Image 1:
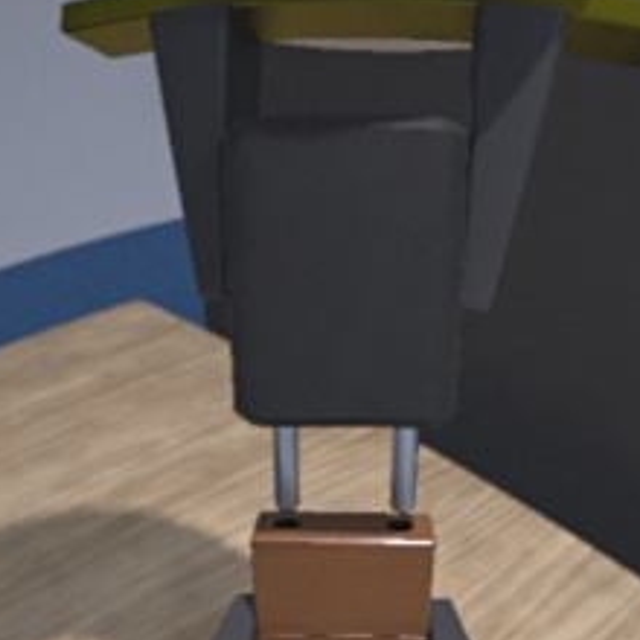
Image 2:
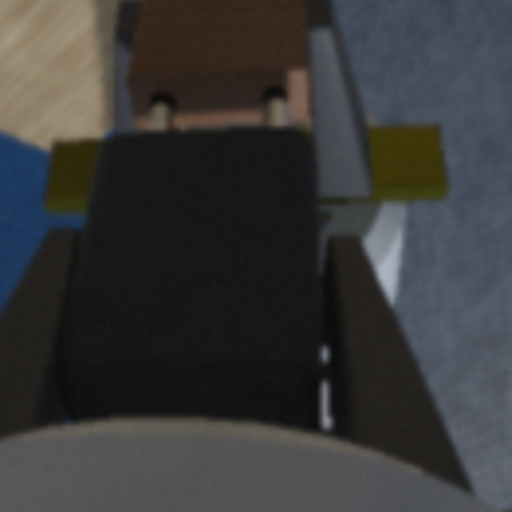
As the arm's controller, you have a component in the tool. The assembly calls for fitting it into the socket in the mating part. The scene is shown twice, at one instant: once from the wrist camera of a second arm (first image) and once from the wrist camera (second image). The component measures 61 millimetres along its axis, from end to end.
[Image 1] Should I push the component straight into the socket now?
Yes. It's lined up and straight, so push it straight in.
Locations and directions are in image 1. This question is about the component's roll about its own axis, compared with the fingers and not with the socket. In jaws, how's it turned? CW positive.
-7°
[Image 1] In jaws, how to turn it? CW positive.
+7°
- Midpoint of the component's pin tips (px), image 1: (344, 507)
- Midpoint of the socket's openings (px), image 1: (343, 524)
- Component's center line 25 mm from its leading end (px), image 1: (345, 359)
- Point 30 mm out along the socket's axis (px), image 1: (345, 347)
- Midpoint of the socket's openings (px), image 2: (218, 99)
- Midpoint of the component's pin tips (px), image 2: (218, 110)
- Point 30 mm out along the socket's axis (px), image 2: (209, 230)
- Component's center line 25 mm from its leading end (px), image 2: (210, 220)
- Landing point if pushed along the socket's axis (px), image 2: (219, 98)
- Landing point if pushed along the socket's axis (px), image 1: (344, 524)
